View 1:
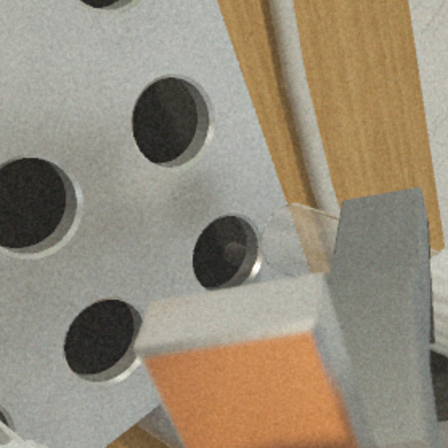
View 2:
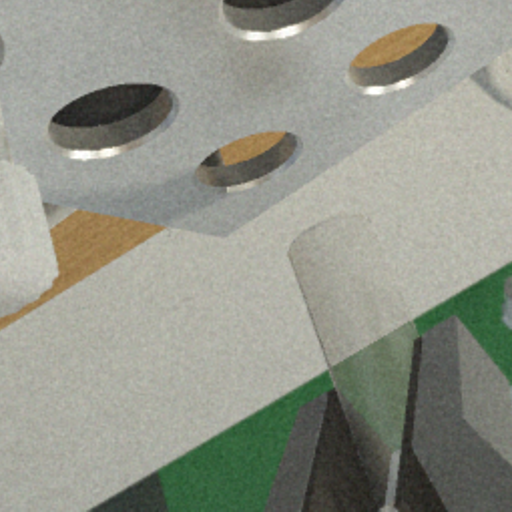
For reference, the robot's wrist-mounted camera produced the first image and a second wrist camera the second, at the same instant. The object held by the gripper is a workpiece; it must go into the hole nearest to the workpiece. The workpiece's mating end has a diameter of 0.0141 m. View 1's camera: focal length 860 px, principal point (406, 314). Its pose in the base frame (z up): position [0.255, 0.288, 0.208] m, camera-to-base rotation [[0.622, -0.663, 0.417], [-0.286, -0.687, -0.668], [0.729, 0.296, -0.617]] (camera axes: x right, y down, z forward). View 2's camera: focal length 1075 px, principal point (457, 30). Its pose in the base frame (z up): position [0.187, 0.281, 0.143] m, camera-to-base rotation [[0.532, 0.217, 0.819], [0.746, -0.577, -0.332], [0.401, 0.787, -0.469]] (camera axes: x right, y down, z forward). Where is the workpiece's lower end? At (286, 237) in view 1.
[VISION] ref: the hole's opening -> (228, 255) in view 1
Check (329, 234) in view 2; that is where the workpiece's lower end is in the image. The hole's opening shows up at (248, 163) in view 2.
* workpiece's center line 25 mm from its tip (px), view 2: (386, 385)
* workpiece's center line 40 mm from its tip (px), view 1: (440, 296)
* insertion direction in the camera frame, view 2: [-0.40, -0.79, 0.47]
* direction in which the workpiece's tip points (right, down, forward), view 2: [-0.39, -0.79, 0.47]
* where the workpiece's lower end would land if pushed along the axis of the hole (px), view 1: (238, 219)
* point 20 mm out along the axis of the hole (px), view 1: (290, 282)

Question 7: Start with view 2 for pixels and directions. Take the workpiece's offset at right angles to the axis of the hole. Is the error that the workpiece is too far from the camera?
Yes
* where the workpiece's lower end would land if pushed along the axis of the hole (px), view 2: (296, 150)
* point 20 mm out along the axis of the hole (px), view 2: (289, 274)

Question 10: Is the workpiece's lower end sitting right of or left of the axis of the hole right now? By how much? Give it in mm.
right, 8 mm

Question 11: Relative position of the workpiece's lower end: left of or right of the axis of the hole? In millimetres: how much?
right, 8 mm

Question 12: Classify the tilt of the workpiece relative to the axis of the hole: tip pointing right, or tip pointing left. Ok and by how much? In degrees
0°

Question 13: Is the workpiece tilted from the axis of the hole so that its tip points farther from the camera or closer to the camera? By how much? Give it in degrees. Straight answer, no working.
0°
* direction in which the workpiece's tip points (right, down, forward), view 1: [-0.73, -0.30, 0.61]
